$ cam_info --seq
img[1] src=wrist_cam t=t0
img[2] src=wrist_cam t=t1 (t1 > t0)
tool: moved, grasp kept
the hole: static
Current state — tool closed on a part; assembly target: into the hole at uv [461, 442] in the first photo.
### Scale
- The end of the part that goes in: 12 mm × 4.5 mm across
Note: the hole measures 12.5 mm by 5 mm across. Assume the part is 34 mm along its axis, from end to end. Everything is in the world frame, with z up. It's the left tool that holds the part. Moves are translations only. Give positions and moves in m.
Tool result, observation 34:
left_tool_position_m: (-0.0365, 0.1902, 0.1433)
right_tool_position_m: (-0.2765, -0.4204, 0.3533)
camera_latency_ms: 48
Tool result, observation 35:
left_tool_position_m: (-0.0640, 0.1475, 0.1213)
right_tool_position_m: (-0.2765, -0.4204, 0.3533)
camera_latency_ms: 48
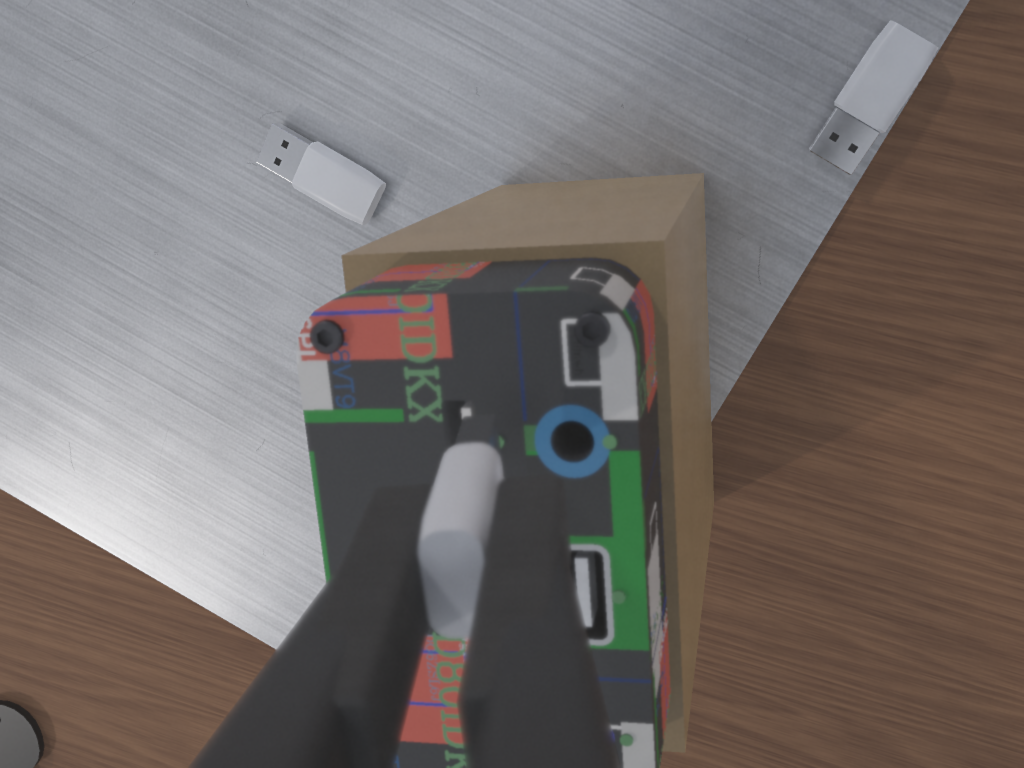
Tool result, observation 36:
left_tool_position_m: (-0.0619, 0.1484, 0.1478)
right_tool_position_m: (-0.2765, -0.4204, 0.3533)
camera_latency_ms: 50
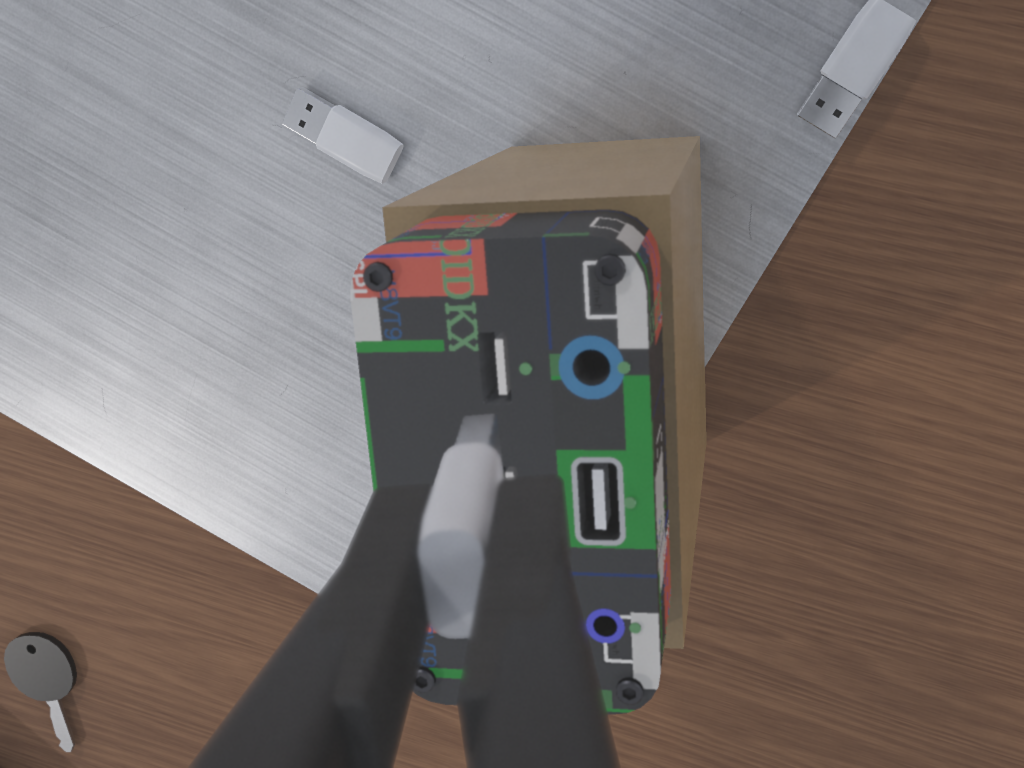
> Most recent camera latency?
50 ms
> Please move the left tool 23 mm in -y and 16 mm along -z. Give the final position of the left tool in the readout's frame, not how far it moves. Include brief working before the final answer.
Now at (-0.0619, 0.1484, 0.1478)
Move by (0.0000, -0.0230, -0.0160)
x: -0.0619 + 0.0000 = -0.0619
y: 0.1484 - 0.0230 = 0.1254
z: 0.1478 - 0.0160 = 0.1318
Final answer: (-0.0619, 0.1254, 0.1318)
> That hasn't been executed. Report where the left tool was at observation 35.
(-0.0640, 0.1475, 0.1213)
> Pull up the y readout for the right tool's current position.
-0.4204
